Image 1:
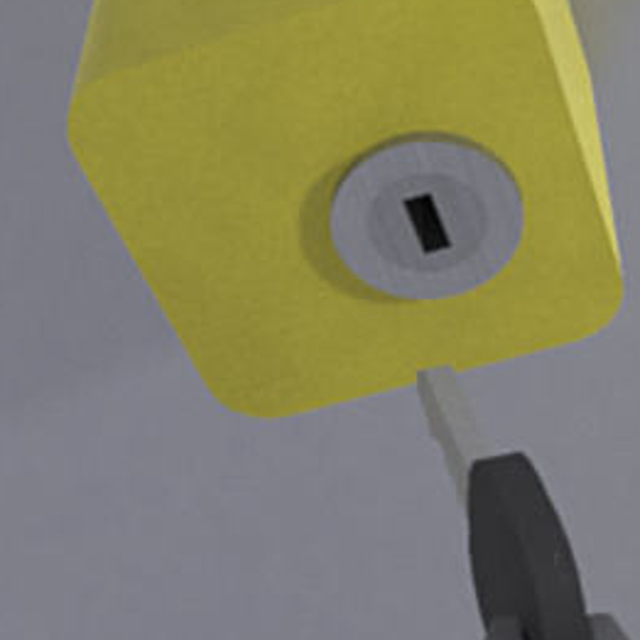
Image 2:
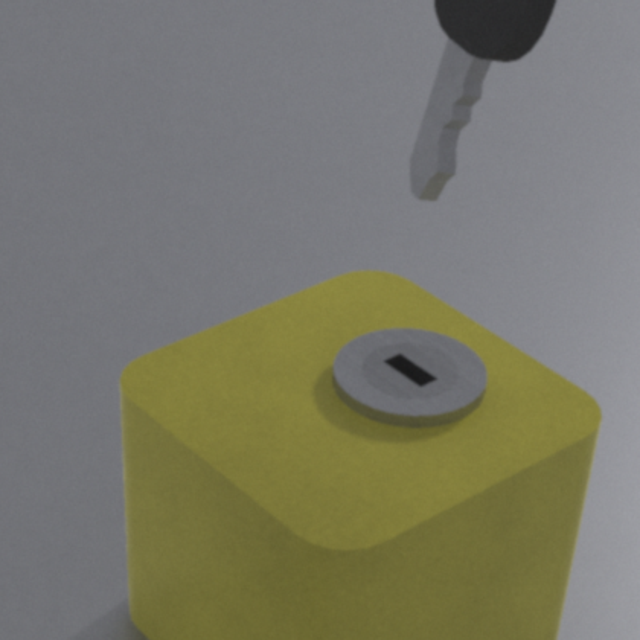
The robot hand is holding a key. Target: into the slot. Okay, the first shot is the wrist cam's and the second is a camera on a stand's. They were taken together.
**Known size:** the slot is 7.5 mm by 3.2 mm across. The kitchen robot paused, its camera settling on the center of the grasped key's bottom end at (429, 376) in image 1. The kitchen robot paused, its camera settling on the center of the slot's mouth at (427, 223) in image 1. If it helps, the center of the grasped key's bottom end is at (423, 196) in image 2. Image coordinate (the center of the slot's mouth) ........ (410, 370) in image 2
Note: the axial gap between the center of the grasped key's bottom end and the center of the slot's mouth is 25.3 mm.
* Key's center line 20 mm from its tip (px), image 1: (491, 516)
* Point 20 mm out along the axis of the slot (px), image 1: (431, 346)
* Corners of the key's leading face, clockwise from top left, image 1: (416, 370), (442, 365), (443, 382), (416, 387)
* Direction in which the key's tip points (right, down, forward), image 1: [-0.26, -0.66, 0.70]
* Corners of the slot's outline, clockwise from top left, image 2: (382, 361), (400, 353), (438, 379), (420, 387)
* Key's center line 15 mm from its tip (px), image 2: (461, 78)
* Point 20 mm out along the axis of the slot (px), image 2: (423, 237)
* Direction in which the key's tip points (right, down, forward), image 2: [-0.25, 0.80, 0.55]
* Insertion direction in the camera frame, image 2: [-0.03, 0.74, 0.67]
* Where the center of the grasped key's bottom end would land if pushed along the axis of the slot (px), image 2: (406, 368)
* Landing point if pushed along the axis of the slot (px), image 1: (424, 218)
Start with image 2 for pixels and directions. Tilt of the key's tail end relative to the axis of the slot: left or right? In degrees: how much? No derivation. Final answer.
12° right
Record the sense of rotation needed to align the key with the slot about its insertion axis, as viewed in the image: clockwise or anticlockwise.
anticlockwise
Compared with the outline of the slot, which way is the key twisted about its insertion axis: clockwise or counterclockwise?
It's twisted clockwise.
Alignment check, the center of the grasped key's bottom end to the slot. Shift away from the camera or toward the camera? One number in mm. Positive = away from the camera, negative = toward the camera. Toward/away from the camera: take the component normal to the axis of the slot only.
-0.5
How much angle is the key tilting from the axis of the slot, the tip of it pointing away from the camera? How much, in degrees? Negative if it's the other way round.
-9
